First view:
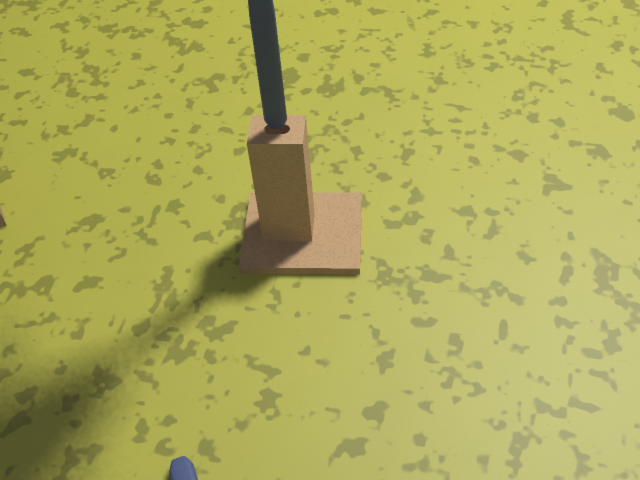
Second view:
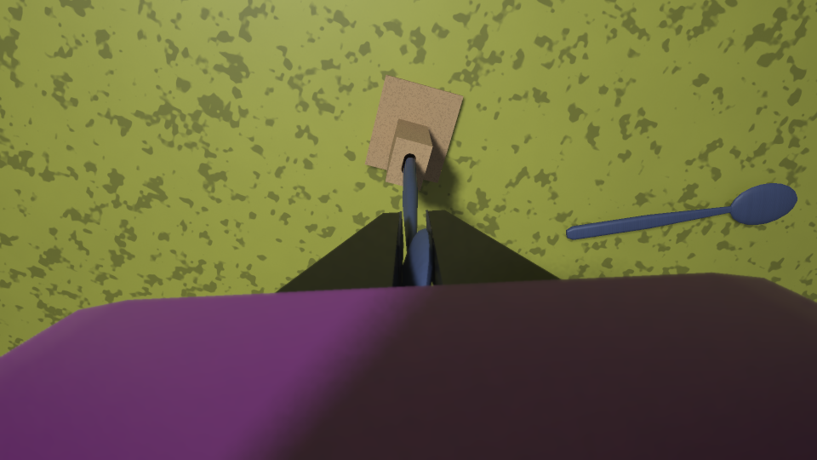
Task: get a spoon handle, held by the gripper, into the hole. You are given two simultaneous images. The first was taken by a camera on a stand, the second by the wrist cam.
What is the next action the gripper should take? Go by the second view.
It's lined up and straight, so push it straight in.
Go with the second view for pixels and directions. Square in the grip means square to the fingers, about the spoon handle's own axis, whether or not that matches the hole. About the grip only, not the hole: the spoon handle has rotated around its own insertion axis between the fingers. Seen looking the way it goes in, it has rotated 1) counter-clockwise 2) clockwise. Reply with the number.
2
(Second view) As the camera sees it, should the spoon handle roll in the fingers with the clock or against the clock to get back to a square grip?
against the clock
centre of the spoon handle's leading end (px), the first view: [276, 126]
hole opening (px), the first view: [276, 129]
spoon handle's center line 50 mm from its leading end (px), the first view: [263, 21]
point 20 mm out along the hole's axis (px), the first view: [271, 90]
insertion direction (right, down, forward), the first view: [0.06, 0.65, 0.75]
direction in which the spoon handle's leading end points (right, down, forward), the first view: [0.06, 0.65, 0.75]
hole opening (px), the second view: [408, 164]
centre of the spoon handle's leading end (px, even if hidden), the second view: [409, 165]
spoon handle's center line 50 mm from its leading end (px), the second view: [410, 195]
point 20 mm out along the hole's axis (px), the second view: [409, 174]
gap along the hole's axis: 1.6 mm
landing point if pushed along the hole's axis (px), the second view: [409, 164]
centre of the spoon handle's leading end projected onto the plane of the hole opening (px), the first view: [276, 129]
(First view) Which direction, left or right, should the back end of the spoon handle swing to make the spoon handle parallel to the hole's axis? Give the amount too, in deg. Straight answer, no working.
0°
